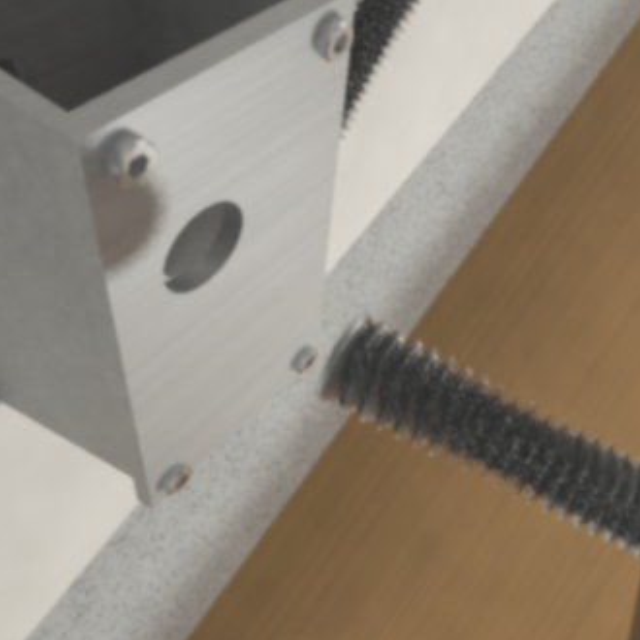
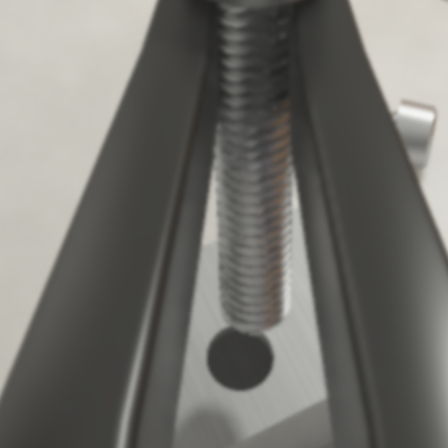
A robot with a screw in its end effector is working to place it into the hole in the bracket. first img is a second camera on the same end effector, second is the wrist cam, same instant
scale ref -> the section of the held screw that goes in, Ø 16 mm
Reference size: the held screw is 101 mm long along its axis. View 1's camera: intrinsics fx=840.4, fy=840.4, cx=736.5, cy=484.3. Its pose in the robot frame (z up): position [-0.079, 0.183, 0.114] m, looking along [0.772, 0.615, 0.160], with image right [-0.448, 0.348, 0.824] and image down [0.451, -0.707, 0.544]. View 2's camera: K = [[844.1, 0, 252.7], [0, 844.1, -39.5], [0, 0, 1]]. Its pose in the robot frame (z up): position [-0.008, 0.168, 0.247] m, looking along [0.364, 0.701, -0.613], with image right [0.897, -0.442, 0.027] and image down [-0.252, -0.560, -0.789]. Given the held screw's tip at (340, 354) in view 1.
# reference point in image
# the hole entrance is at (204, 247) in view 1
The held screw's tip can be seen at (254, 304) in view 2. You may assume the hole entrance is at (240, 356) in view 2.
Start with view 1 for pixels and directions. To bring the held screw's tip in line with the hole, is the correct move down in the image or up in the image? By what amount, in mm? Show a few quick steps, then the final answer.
Leading end at (340, 354), hole at (204, 247)
Gap along the axis ≈ 24.2 mm
Pushed straight in, it lands at (196, 263)
Its miss has a component of 17.4 px down in the image
Scale that way ≈ 6.67 px/mm
Offset = 17.4 / 6.67 = 2.6 mm
So: up, 2.6 mm
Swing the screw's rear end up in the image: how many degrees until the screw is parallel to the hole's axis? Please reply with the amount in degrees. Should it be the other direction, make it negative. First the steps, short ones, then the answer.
Leading end at (340, 354)
50 mm back along its center line: (623, 500)
If it were straight, that would be at (611, 525)
The difference has a component of 27.9 px up in the image
At about 5.96 px/mm, that's 27.9 / 5.96 = 4.7 mm
Its rear end leans asin(4.7 / 50) = 5° that way, so its leading end points down in the image
So: -5
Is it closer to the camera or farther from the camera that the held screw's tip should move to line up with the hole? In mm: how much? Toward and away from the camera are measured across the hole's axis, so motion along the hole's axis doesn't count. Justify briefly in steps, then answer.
View 1: leading end at (340, 354), hole at (204, 247)
View 2: leading end at (254, 304), hole at (240, 356)
Let g be the gap along the axis, d the offset away from view 1's camera, and s the offset downward in view 1
s ≈ 2.6 mm
In view 1 it looks 22.3 mm out along the axis: 0.91 g + 0.42 d = 22.3
In view 2 it looks 10.5 mm out along the axis: 0.45 g + 0.77 d - 0.45 s = 10.5
Solving: g = 24.0 mm, d = 1.1 mm
So: closer, 1.1 mm
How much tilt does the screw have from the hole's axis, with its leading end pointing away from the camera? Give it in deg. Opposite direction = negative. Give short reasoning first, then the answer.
If it were straight, the screw would be seen about 74° from end-on
It's seen about 79° from end-on
Its rear end leans 79 - 74 = 5° farther from the camera, so its leading end points closer to the camera
So: -5
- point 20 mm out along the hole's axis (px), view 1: (324, 324)
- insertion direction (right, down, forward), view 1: [-0.82, -0.54, -0.16]
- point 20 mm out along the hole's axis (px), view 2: (241, 312)
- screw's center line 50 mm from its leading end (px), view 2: (254, 132)
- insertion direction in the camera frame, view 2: [-0.03, 0.79, 0.61]
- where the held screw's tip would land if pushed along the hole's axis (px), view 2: (251, 359)
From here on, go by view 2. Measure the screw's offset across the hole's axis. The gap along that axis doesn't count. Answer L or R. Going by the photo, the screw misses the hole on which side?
R
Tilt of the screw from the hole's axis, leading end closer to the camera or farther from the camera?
closer
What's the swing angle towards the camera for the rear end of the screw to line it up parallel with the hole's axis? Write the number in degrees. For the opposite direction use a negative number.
8
